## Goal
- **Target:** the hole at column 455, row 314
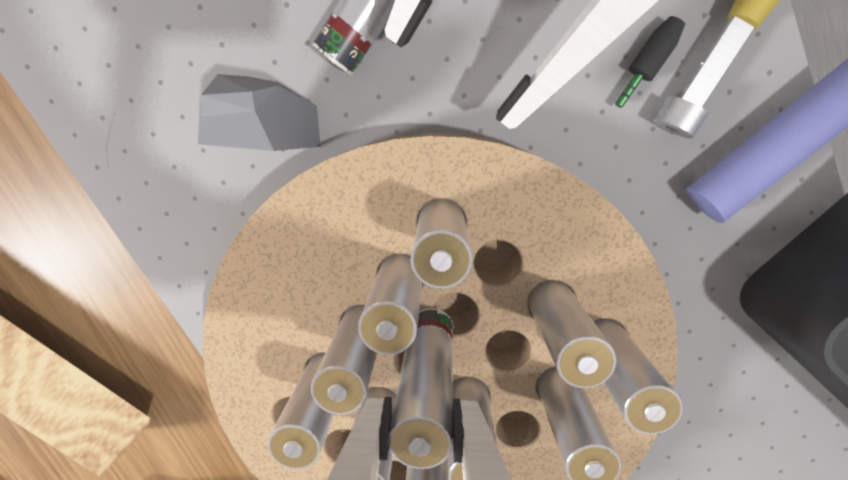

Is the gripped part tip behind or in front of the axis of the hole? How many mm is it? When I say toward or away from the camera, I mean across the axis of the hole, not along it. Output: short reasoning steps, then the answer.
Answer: Tip at [431, 327], hole at [455, 314]
Gap along the axis ≈ 0.6 mm
Pushed straight in, it lands at [431, 326]
Its miss has a component of 11.9 px away from the viewer
Scale that way ≈ 2.17 px/mm
Offset = 11.9 / 2.17 = 5.5 mm
Answer: Behind, 5.5 mm

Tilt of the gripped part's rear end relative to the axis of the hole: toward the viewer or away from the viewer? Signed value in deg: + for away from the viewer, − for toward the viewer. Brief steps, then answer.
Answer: If it were straight, the gripped part would be seen about 27° from end-on
It's seen about 30° from end-on
Its rear end leans 30 - 27 = 3° away from the viewer, so its tip points toward the viewer
Answer: 3
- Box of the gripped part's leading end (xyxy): [410, 307, 453, 346]
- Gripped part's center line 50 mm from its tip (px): [423, 408]
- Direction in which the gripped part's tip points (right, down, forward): [0.07, -0.32, 0.95]
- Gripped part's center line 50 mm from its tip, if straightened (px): [427, 401]
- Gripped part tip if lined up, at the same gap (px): [455, 315]
